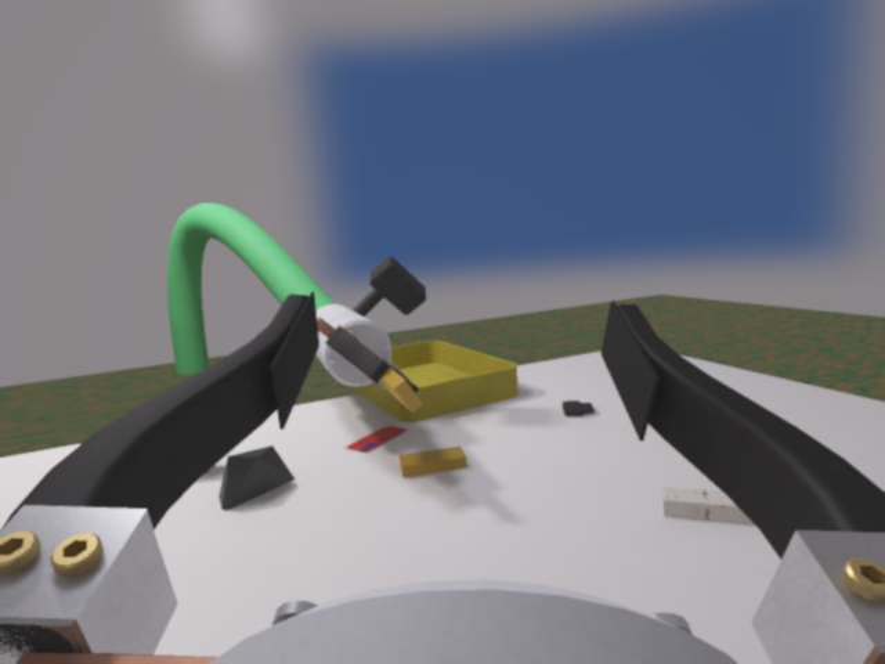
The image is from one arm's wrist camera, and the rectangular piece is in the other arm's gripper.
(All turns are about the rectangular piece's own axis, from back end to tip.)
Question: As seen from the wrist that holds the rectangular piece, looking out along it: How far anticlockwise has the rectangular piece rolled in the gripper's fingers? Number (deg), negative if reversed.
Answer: 15

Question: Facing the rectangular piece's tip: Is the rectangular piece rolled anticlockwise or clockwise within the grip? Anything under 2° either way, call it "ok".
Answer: Clockwise

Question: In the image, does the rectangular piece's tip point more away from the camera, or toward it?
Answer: Toward

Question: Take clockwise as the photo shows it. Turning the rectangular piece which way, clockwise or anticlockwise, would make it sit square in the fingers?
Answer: Anticlockwise

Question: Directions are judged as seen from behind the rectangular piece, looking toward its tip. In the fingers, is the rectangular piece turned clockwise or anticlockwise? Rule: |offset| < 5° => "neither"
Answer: Anticlockwise
